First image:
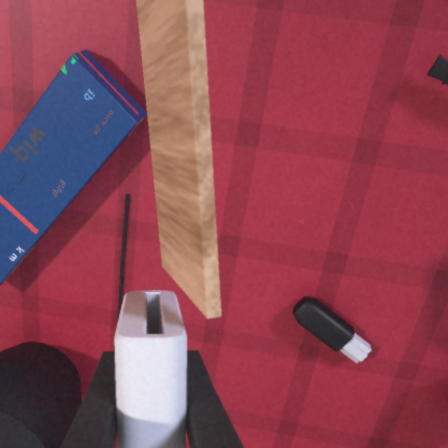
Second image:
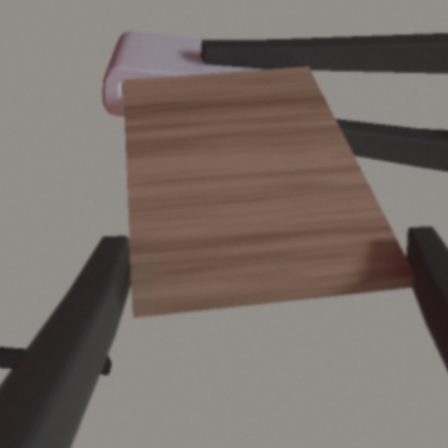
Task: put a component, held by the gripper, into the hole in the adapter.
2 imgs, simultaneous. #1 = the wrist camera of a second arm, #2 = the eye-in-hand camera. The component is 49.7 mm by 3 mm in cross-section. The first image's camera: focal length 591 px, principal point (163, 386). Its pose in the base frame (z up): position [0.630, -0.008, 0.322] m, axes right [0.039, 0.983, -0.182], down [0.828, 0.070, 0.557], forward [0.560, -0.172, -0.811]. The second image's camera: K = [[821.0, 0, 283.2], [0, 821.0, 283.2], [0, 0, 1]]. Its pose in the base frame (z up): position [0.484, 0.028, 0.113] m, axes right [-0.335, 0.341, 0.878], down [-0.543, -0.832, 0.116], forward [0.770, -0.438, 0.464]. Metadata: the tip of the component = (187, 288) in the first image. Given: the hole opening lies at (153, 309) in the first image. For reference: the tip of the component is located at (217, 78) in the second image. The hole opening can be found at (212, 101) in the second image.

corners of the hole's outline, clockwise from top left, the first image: (146, 292), (158, 292), (162, 333), (146, 333)
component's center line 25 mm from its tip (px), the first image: (178, 178)
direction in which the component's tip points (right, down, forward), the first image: [0.10, 0.90, 0.42]
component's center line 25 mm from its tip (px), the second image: (228, 118)
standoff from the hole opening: 5 mm
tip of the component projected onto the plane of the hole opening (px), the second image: (217, 72)
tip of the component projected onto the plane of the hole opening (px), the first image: (187, 309)
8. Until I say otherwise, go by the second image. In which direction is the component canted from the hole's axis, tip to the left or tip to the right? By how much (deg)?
left, 5 degrees
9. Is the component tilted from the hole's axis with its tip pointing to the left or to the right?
left
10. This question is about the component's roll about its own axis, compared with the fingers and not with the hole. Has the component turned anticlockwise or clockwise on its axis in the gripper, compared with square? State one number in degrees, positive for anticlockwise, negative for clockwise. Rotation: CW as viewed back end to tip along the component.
-1
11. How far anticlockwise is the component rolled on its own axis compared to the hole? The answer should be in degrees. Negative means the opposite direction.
9
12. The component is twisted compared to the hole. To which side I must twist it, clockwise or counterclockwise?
Clockwise
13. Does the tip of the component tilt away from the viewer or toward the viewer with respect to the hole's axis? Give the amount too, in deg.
toward, 6 degrees
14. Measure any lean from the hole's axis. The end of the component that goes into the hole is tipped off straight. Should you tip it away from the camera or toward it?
away
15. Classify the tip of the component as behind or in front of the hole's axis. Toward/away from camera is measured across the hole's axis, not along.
in front
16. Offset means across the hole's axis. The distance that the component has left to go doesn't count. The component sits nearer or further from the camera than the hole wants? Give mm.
Nearer, 8 mm.
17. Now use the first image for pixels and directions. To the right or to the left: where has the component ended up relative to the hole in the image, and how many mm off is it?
To the right, 8 mm
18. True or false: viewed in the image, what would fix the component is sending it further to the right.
False
